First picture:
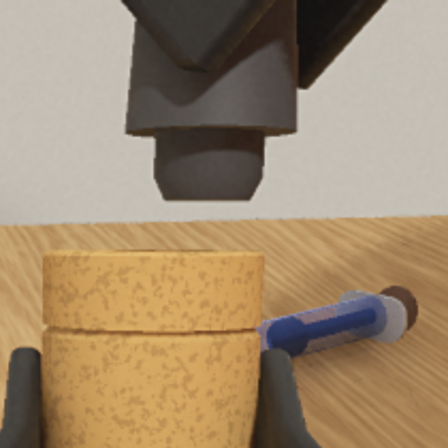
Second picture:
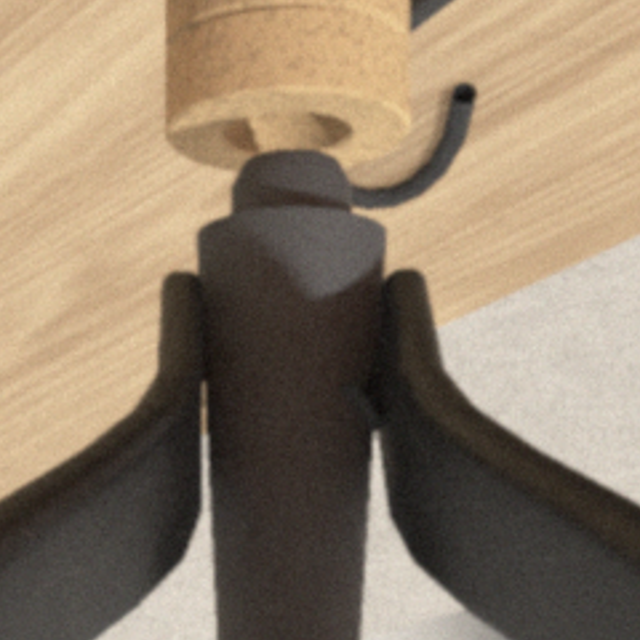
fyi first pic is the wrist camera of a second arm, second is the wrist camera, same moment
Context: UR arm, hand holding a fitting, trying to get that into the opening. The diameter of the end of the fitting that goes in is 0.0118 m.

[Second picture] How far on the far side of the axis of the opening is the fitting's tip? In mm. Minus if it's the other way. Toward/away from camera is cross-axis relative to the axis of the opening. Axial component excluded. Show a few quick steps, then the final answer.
The second picture: tip at (291, 165), opening at (286, 135)
The first picture: tip at (206, 200), opening at (152, 250)
Let g be the gap along the axis, d the offset away from the second picture's camera, and s the offset to the right in the second picture
s ≈ 0.4 mm
In the second picture it looks 2.8 mm out along the axis: 0.94 g + 0.34 d = 2.8
In the first picture it looks 5.7 mm across the axis (right is positive): -0.87 d - 0.49 s = 5.7
Solving: g = 5.4 mm, d = -6.8 mm
Answer: -6.8
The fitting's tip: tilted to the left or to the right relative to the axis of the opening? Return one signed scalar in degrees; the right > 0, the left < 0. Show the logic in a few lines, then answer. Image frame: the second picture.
Tip at (291, 165)
30 mm back along its center line: (289, 469)
If it were straight, that would be at (292, 469)
The difference has a component of 3.6 px to the left
At about 10.65 px/mm, that's 3.6 / 10.65 = 0.3 mm
Its back end leans asin(0.3 / 30) = 1° that way, so its tip points to the right
Answer: 1
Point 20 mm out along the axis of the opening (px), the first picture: (158, 65)
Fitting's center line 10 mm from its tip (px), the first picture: (211, 105)
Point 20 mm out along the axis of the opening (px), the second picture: (287, 327)
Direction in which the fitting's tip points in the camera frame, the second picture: [0.03, -0.99, 0.14]
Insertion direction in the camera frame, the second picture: [0.02, -0.99, 0.14]
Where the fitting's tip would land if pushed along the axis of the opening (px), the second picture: (290, 111)
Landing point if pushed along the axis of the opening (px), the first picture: (204, 251)
